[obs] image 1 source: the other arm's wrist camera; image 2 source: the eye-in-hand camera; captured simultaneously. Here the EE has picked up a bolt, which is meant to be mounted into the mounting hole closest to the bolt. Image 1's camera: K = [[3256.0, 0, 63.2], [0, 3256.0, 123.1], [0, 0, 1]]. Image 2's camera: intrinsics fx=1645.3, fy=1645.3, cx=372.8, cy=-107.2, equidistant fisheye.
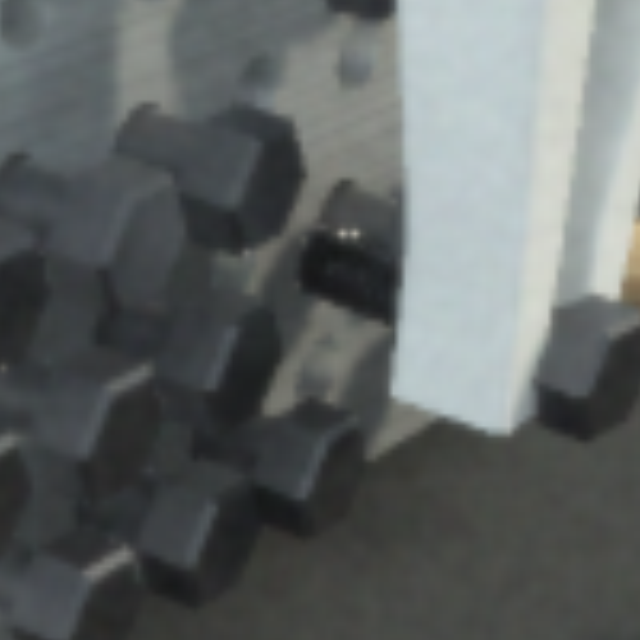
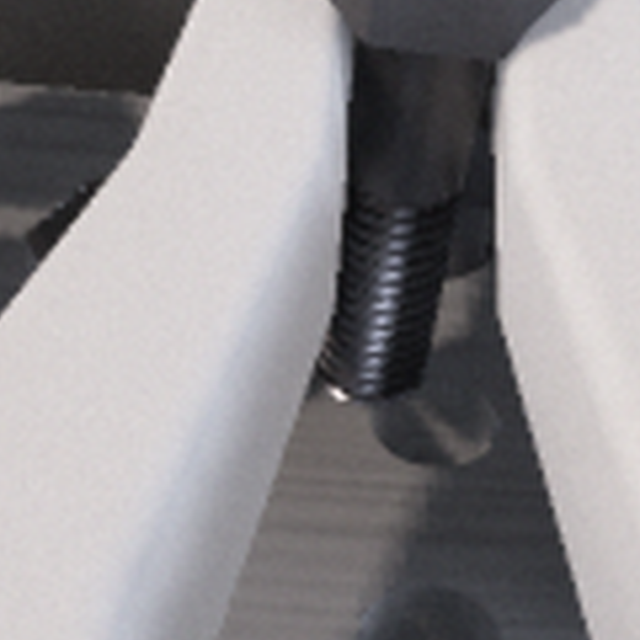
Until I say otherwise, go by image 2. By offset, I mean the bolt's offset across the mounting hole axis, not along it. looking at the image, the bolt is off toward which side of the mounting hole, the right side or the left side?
the left side
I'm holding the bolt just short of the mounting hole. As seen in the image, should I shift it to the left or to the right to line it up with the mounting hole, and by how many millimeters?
To the right, 5 mm
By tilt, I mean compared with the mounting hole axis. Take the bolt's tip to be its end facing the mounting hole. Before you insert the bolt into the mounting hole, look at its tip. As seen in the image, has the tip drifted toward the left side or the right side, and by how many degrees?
The left side, 4 degrees
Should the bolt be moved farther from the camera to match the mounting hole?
Yes
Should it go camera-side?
No.
